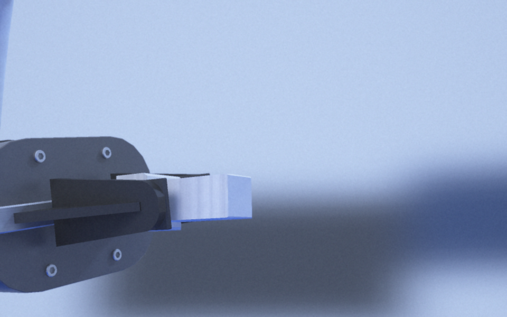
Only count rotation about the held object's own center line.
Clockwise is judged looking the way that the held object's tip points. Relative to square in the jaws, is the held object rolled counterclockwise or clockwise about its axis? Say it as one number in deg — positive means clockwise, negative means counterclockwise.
-8.3

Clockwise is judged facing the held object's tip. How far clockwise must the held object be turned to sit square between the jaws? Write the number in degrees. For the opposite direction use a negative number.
-8.3
